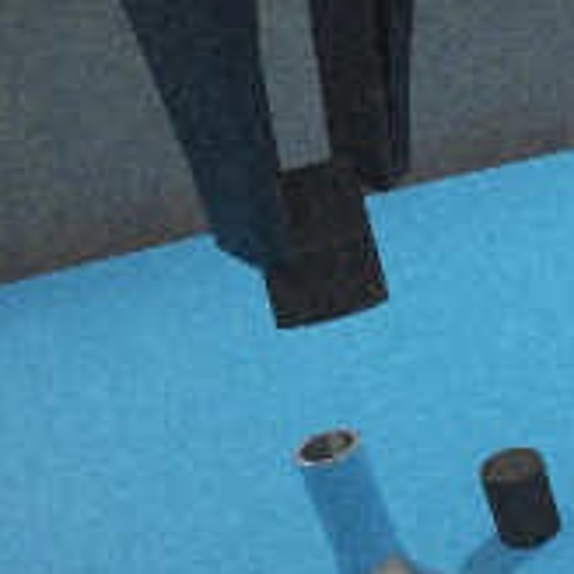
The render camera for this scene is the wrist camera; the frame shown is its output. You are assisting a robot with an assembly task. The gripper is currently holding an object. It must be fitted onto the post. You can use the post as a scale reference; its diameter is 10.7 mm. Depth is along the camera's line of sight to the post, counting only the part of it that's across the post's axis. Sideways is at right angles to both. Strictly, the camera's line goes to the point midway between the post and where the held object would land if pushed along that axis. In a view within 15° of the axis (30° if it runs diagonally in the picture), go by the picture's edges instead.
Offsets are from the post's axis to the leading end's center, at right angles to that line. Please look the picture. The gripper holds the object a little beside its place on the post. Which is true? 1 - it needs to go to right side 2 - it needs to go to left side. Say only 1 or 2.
2

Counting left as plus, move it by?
7.4 mm

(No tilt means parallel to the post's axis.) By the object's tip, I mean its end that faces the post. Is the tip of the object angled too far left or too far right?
Too far left

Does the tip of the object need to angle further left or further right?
Further right

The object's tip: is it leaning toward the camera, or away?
toward

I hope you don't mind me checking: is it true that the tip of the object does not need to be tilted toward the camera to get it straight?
Yes
